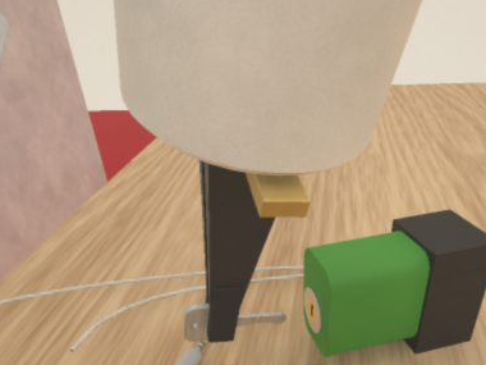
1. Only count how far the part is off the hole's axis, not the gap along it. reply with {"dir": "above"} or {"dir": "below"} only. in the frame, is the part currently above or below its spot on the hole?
{"dir": "below"}
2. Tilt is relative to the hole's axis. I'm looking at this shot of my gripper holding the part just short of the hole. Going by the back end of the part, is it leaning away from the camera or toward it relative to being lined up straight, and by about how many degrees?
Toward the camera, 5°
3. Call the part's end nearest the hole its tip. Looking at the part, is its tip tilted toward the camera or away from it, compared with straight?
away
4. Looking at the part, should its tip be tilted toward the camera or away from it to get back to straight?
toward
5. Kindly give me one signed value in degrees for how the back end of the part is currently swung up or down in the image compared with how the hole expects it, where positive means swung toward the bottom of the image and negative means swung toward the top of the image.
-8°
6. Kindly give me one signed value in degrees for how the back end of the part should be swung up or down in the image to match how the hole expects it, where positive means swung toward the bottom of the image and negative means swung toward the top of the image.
+8°
